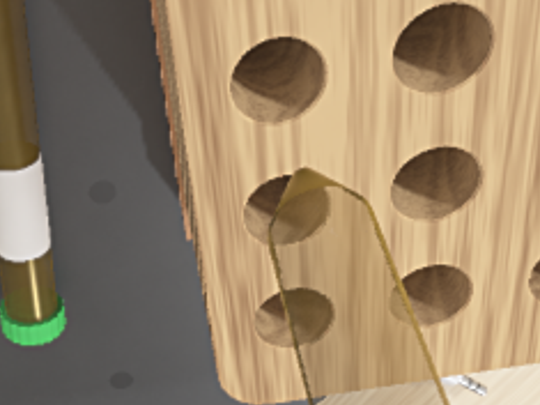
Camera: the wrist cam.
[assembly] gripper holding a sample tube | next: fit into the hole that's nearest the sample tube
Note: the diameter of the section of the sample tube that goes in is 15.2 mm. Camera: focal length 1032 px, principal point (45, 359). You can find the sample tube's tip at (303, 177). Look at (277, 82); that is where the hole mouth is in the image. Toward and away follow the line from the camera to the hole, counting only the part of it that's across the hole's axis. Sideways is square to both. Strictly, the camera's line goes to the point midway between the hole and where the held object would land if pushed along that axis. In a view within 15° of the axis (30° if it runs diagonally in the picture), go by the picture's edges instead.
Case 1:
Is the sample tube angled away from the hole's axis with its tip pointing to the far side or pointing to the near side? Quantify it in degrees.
0 degrees
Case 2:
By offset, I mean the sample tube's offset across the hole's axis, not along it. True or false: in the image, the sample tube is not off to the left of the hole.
False
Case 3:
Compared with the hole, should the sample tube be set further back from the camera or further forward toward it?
Further forward
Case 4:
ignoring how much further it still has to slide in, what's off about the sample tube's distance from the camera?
it's too far
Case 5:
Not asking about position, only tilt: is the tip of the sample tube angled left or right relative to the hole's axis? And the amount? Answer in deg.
right, 1 degree
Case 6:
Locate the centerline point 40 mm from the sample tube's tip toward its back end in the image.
(361, 358)
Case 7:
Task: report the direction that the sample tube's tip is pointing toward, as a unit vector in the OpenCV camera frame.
[0.00, -0.68, 0.73]
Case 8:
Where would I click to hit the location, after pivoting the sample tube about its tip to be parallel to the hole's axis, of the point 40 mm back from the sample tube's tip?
(365, 356)
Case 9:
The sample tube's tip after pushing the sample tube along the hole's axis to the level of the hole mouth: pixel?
(274, 93)
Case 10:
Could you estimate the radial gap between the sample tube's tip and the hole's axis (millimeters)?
2.0 mm
